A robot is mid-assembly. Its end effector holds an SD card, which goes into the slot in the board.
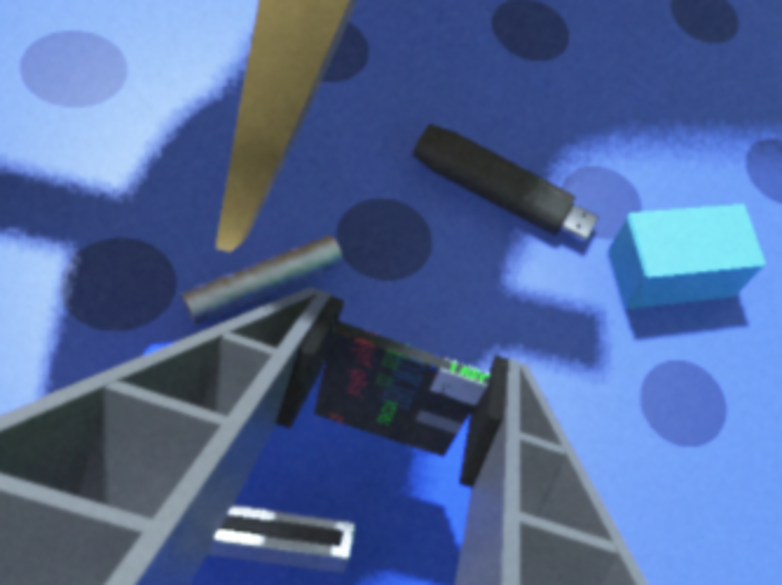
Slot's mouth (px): [266, 528]
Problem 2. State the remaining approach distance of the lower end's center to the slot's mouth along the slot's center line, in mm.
Can't tell exactly from nearly end-on: about 0 to 8 mm. A side view would help.
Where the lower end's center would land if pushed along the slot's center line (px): [381, 432]
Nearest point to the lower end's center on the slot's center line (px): [266, 527]
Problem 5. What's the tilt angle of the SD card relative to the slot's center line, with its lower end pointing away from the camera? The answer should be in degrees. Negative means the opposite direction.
-3
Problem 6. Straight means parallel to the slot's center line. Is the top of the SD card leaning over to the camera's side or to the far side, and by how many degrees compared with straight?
To the far side, 3 degrees.
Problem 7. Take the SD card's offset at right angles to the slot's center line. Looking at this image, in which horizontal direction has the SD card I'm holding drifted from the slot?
To the right.
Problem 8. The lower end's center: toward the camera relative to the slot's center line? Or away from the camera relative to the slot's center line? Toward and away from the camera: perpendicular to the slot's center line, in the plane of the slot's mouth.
Away
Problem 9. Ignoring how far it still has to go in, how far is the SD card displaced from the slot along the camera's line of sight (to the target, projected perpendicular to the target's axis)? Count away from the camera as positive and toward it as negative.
+17.8 mm
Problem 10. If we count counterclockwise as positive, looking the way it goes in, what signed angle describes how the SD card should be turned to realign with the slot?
8°
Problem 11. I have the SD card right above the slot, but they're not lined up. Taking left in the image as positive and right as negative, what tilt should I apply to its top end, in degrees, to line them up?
4°
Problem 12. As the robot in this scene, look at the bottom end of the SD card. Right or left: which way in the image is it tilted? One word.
left
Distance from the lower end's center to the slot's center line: 24.9 mm
